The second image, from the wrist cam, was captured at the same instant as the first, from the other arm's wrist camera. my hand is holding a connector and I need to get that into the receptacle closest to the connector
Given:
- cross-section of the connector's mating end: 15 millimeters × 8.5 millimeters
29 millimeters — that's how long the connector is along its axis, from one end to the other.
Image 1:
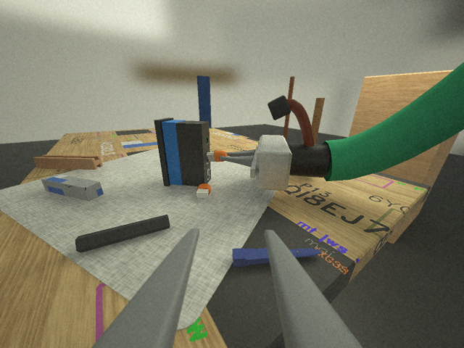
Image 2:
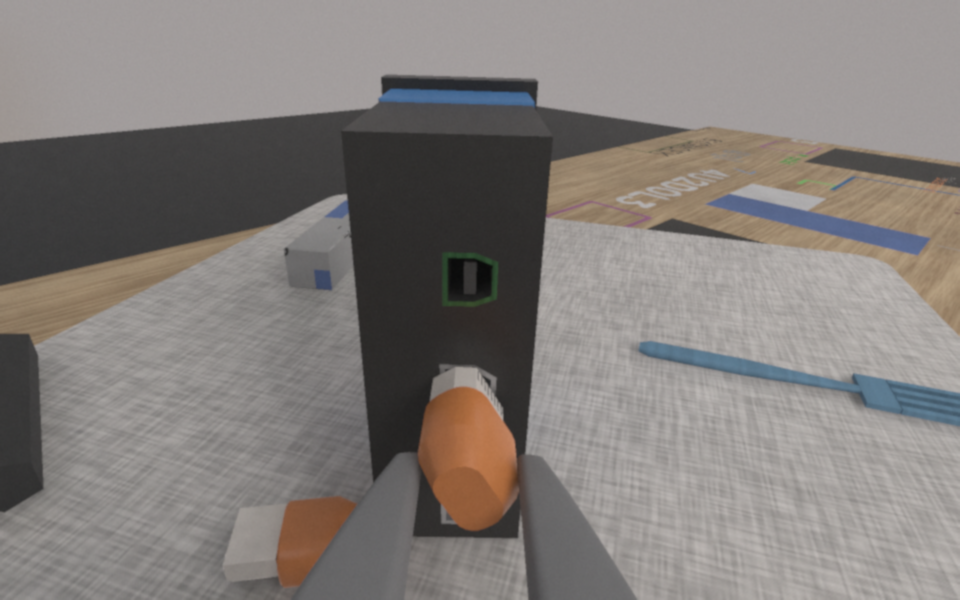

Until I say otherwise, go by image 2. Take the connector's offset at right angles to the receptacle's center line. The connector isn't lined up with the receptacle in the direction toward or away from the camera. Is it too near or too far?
Too near
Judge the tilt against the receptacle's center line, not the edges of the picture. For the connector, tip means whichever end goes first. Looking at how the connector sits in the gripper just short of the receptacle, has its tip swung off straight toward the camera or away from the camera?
Its tip has swung 6° away from the camera.
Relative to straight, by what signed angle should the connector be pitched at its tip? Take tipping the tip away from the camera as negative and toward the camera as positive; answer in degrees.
+6°
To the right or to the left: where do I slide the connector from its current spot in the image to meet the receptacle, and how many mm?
To the left, 0.7 mm
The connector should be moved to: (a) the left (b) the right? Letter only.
a
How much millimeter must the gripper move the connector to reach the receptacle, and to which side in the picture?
0.7 mm to the left
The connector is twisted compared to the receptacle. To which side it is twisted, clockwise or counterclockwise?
Counterclockwise
